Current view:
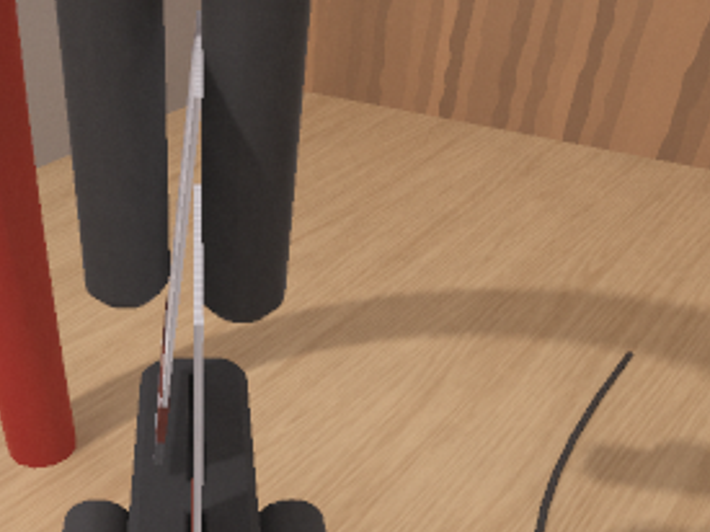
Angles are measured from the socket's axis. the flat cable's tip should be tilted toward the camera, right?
yes
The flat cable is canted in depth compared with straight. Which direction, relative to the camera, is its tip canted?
Away from the camera
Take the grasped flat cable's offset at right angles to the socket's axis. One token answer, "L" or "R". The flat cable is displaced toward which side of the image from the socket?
L
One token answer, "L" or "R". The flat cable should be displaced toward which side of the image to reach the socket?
R
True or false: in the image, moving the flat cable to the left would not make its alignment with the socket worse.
False
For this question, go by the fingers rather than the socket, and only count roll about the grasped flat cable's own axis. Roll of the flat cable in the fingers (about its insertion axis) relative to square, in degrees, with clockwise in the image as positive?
-13°
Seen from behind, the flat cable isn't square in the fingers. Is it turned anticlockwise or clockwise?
anticlockwise
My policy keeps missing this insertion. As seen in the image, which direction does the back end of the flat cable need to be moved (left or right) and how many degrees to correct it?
Left, 6 degrees
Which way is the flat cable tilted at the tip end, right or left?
Left
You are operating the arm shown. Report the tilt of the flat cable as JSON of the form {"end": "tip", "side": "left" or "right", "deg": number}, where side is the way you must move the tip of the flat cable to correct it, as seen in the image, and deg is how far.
{"end": "tip", "side": "right", "deg": 6}
